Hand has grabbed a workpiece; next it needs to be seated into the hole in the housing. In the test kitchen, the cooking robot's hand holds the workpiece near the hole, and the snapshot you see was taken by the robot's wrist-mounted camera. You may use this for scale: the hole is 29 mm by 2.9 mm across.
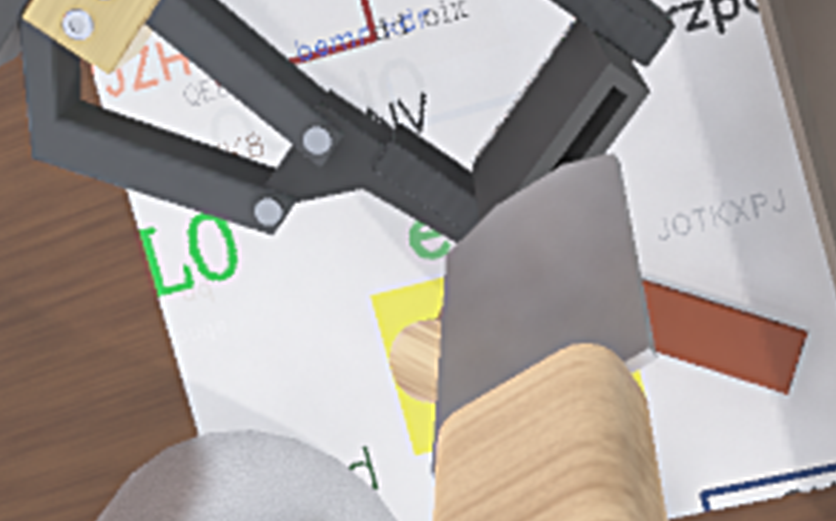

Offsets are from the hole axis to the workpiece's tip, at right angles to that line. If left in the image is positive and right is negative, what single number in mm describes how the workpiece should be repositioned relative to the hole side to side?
-5.8 mm

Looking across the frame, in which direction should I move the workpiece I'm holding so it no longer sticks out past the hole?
To the right.

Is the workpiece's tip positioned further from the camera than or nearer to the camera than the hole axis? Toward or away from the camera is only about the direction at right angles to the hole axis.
Nearer

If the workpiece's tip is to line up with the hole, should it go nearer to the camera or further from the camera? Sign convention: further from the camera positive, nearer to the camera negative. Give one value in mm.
+4.8

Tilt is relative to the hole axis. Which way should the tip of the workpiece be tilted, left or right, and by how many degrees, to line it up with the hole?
Left, 4.1 degrees

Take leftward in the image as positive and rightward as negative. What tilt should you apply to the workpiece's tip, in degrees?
4.1°

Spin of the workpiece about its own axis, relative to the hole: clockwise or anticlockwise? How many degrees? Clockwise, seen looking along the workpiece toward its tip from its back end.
Clockwise, 21.4 degrees

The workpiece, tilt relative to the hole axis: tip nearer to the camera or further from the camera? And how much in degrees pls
Nearer, 3.5 degrees

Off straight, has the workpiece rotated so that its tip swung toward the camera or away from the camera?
Toward the camera

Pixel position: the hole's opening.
[565, 166]

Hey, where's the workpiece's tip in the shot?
[530, 187]

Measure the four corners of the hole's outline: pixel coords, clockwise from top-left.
[613, 85], [628, 95], [519, 245], [503, 235]

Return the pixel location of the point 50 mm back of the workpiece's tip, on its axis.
[538, 345]

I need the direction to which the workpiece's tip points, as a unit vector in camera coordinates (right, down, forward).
[-0.02, -0.42, 0.91]

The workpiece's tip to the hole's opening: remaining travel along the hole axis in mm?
21.1 mm

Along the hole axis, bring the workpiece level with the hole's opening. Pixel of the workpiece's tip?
[521, 147]

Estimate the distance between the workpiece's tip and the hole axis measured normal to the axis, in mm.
7.5 mm
